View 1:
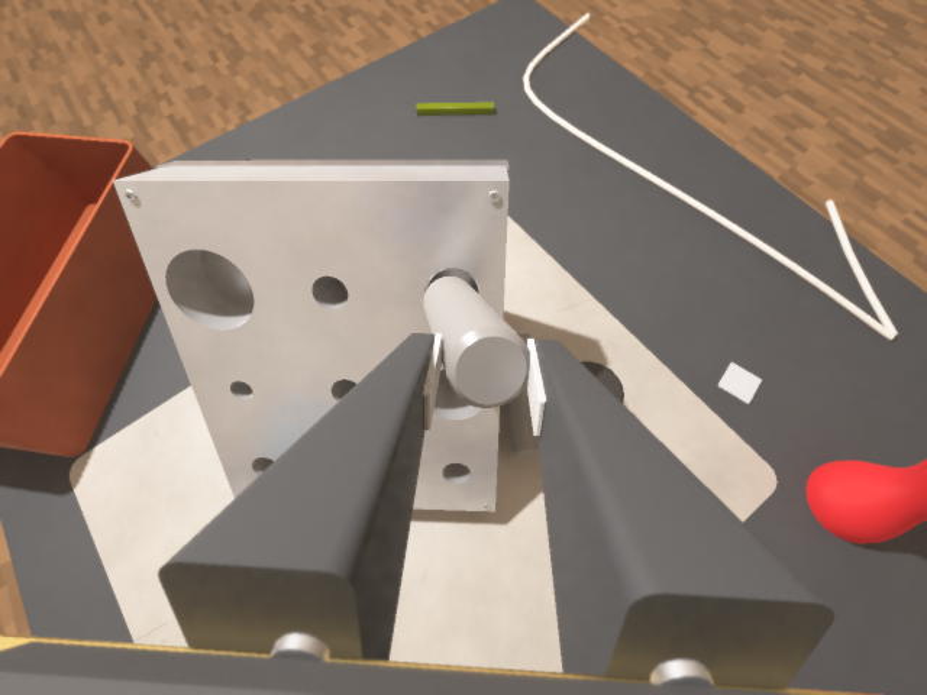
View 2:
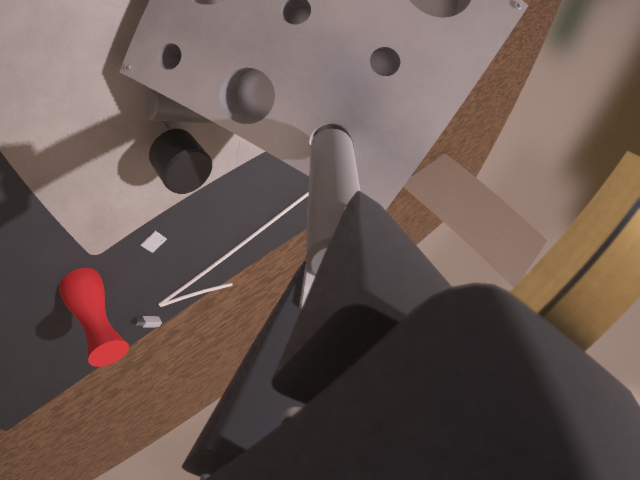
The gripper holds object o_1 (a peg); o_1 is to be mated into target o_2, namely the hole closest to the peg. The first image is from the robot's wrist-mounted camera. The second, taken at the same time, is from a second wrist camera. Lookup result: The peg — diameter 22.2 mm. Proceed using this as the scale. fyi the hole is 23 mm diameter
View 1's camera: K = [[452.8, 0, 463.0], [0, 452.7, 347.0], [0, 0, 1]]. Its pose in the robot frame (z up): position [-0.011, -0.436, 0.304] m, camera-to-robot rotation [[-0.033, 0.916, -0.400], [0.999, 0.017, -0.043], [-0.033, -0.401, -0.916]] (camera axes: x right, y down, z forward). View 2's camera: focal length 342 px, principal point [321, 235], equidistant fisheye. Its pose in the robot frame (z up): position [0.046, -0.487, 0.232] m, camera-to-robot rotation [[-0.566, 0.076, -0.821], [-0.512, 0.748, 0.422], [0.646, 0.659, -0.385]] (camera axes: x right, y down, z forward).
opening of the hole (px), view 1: [452, 294]
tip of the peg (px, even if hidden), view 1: [449, 301]
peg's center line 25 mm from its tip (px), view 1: [457, 315]
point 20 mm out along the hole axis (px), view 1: [449, 314]
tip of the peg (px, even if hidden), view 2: [331, 145]
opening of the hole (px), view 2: [331, 144]
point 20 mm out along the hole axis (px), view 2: [329, 152]
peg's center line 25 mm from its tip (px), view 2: [333, 170]
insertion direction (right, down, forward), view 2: [0.08, -0.45, 0.89]
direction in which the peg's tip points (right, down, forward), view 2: [0.00, -0.68, 0.73]
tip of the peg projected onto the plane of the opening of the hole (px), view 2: [332, 143]
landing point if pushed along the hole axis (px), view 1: [450, 294]

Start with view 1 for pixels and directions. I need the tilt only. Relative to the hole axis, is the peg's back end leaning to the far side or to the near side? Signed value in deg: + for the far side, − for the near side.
-15

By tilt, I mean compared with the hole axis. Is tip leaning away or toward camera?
away

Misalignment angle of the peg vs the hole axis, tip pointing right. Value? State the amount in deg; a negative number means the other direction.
-9

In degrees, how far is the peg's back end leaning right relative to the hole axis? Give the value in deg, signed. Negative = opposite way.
9
